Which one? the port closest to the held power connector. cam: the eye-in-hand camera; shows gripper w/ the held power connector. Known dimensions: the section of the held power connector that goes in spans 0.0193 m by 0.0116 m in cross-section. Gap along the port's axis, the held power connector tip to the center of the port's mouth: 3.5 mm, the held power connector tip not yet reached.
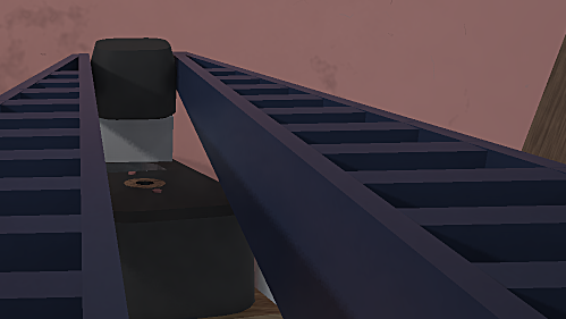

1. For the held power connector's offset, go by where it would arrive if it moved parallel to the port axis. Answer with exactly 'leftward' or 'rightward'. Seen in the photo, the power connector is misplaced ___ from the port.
rightward
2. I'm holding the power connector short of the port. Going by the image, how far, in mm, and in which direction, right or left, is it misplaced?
2.4 mm, right
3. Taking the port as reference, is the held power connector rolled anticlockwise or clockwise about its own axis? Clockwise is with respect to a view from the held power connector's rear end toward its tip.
Clockwise
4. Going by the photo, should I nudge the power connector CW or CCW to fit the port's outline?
Nudge it 10° CCW.
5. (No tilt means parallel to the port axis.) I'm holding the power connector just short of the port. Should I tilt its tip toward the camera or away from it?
Toward the camera.
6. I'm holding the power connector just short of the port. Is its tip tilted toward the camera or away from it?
Away from the camera.
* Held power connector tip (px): (131, 153)
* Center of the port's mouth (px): (122, 167)
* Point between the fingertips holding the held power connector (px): (129, 63)
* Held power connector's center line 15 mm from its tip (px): (132, 98)
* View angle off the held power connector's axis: 66 degrees
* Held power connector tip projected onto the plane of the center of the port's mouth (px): (132, 167)
